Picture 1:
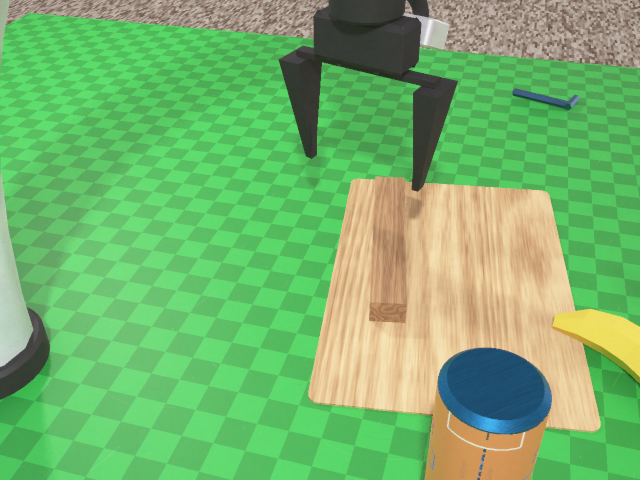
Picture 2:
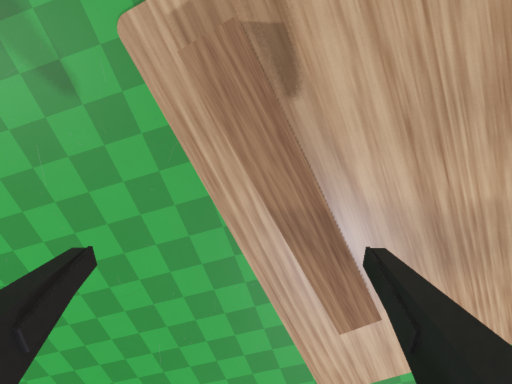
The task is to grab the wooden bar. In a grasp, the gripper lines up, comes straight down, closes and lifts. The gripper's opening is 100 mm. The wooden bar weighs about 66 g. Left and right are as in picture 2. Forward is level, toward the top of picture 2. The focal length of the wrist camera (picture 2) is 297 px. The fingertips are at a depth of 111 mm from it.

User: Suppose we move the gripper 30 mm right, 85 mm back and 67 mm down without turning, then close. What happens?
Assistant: A finger hits the wooden bar on the way in.

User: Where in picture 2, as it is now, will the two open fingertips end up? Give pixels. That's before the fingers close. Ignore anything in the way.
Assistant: (213, 299) and (357, 299)

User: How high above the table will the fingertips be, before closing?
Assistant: 1 mm
